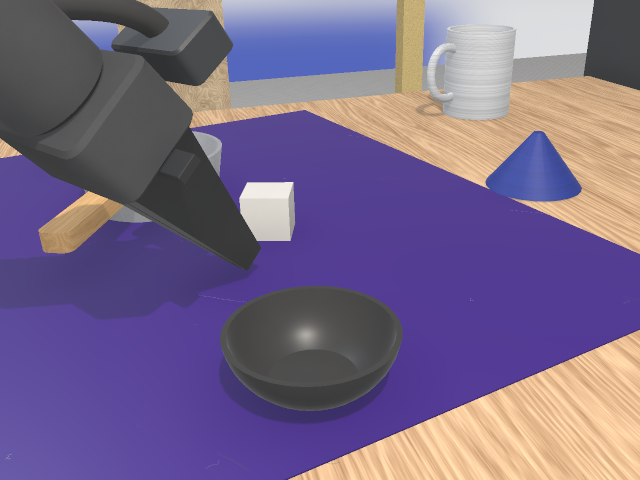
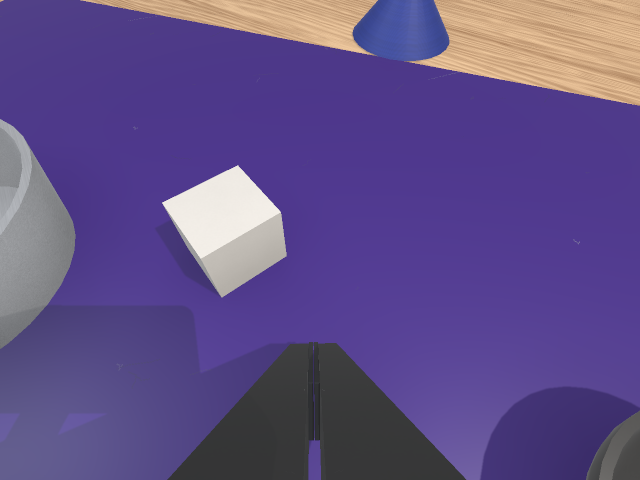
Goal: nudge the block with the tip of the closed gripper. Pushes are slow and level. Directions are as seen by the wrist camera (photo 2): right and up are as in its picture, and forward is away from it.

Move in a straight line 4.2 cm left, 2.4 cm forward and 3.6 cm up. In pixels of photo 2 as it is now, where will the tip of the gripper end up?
(220, 263)

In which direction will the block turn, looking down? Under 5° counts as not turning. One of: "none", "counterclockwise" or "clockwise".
clockwise
